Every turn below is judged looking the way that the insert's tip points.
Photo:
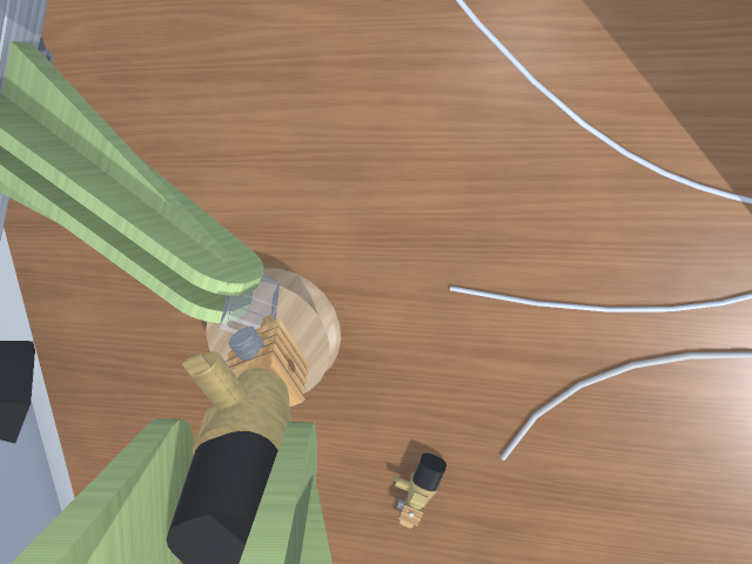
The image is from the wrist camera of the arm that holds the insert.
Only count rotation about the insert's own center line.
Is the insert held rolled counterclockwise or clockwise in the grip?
Counterclockwise
